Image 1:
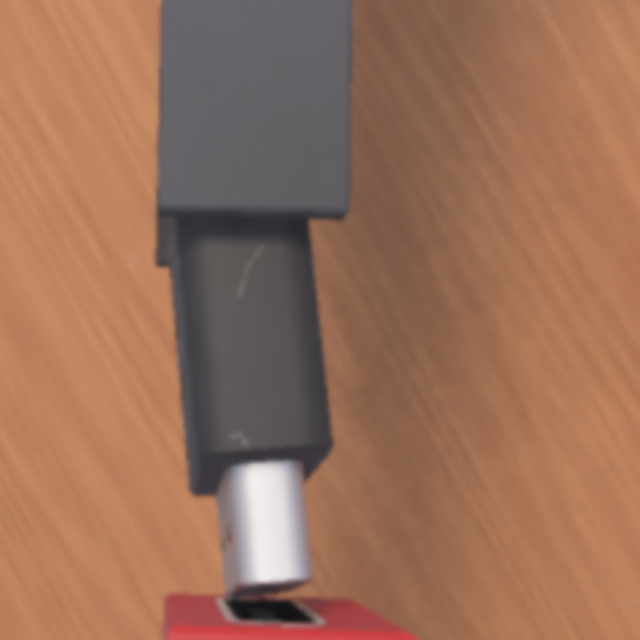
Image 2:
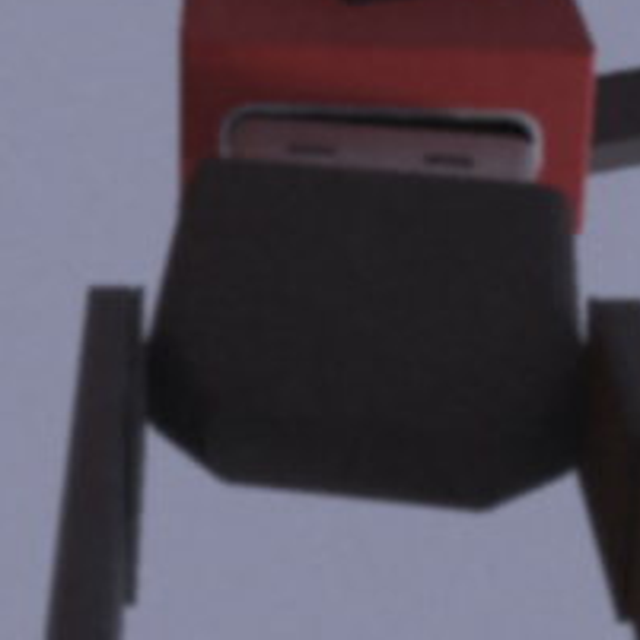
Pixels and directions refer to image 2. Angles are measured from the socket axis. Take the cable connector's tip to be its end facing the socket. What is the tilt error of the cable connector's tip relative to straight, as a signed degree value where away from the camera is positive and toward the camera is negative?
-5°
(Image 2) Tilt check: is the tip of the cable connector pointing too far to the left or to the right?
right
